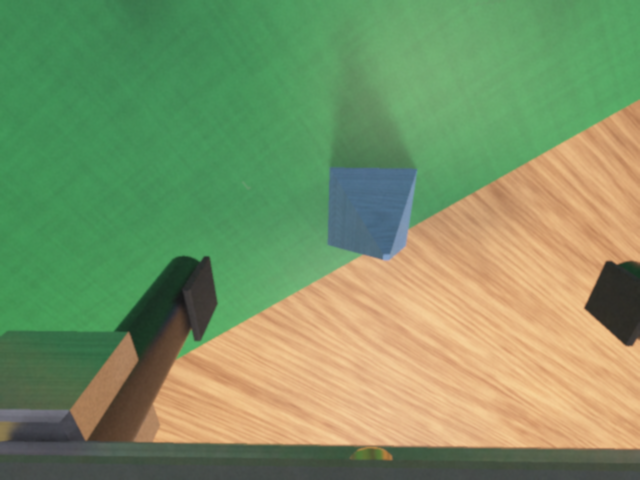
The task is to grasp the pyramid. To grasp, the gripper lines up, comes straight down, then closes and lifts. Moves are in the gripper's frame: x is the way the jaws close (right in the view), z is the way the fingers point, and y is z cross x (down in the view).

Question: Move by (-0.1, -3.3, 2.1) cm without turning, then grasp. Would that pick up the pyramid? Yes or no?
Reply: No

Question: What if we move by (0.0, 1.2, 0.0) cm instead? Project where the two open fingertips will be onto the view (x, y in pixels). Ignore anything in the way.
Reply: (220, 315) and (576, 319)

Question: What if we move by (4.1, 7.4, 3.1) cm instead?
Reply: (343, 375) and (570, 378)
